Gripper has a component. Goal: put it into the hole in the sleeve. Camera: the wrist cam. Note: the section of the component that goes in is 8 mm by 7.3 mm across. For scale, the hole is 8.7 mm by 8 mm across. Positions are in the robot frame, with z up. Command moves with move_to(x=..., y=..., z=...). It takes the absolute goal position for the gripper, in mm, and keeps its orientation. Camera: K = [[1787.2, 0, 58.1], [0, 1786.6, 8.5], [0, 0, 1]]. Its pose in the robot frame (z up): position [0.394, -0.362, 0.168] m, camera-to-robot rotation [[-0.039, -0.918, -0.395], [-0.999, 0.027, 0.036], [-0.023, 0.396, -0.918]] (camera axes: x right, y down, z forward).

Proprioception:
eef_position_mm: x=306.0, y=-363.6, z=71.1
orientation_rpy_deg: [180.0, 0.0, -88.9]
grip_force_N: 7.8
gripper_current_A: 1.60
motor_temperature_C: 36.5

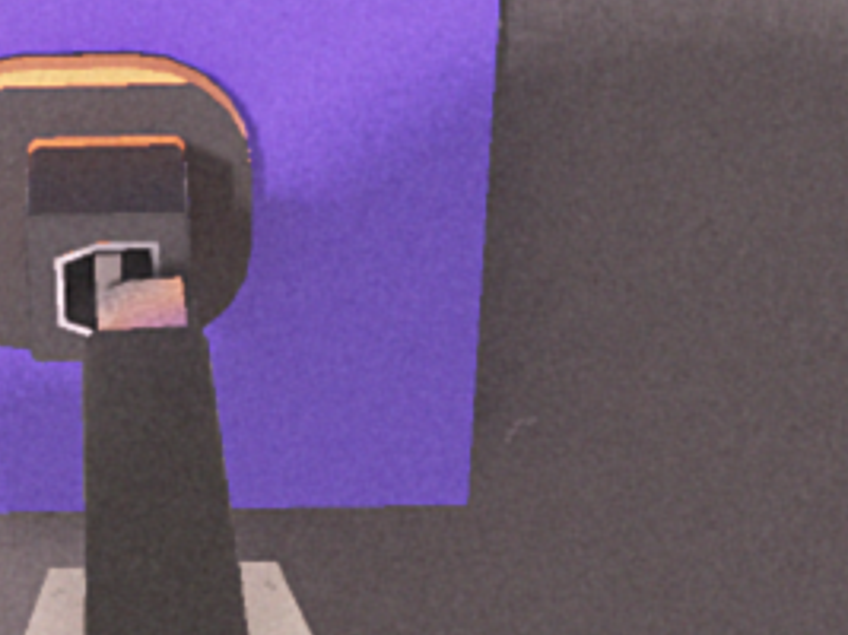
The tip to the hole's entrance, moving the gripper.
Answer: move_to(x=307.8, y=-360.9, z=69.5)
